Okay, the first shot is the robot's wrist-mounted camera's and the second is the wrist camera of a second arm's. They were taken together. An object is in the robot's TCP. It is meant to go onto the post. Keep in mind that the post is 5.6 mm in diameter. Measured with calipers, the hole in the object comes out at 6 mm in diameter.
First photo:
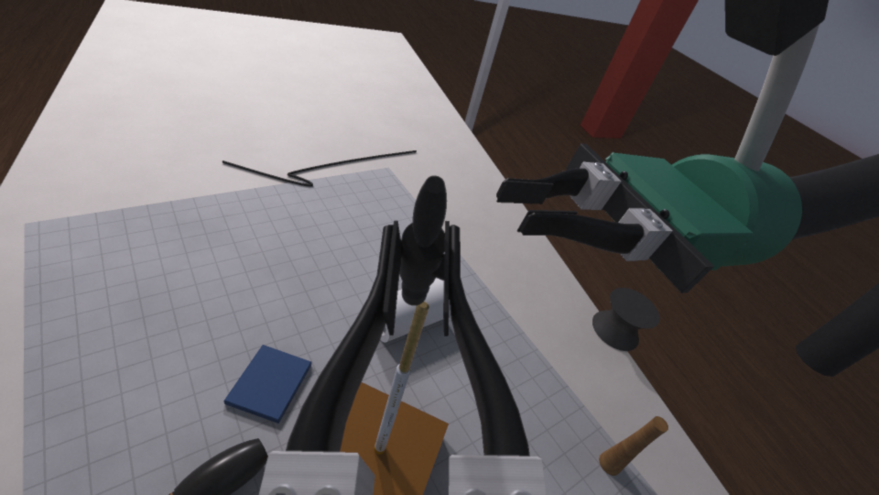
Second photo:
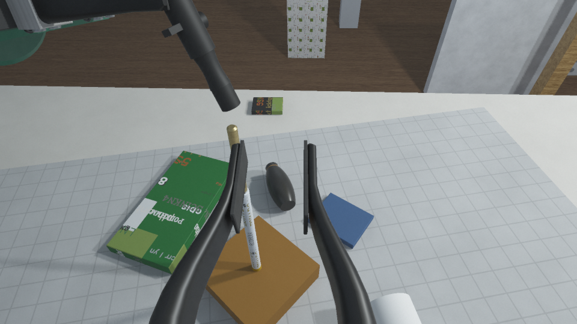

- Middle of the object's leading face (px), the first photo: [414, 293]
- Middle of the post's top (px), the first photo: [423, 304]
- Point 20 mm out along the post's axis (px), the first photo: [432, 273]
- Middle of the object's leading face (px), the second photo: [231, 106]
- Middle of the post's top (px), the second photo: [231, 126]
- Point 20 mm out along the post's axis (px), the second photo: [225, 94]
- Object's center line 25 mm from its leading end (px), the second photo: [207, 61]
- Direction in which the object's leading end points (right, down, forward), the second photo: [0.38, 0.79, 0.47]
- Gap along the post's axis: 8.3 mm
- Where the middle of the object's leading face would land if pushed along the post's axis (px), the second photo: [233, 119]
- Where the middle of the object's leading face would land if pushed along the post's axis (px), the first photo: [410, 306]

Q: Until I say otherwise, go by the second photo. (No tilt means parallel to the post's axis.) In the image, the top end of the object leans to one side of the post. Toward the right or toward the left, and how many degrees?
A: Toward the left, 18°

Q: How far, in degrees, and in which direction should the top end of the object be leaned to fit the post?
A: 18° to the right

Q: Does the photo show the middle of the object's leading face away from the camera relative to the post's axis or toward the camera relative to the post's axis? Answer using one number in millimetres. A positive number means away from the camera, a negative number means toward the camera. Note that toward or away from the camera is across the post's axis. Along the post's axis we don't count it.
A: 5.4

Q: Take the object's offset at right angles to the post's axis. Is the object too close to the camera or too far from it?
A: Too far

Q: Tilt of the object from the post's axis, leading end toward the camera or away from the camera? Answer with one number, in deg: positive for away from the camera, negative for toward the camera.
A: -20

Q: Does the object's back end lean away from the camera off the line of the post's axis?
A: Yes
